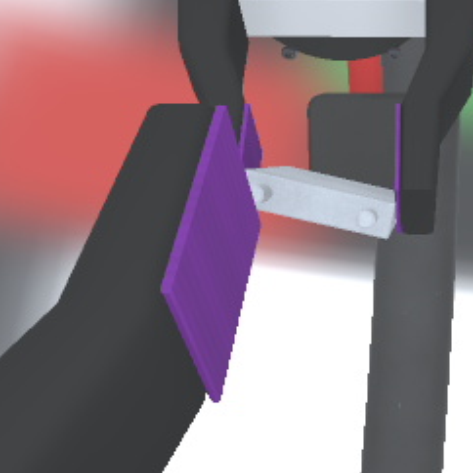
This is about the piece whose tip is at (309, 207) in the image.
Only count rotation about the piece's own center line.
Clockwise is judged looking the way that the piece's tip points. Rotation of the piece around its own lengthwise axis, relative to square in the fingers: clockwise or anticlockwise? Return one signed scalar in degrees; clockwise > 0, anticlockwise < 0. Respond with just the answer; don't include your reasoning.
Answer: -13

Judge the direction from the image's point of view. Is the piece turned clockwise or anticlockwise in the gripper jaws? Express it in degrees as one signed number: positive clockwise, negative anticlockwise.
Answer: +13

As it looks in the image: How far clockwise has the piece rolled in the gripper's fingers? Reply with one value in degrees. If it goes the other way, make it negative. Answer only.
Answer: +13

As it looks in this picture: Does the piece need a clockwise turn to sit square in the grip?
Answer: No
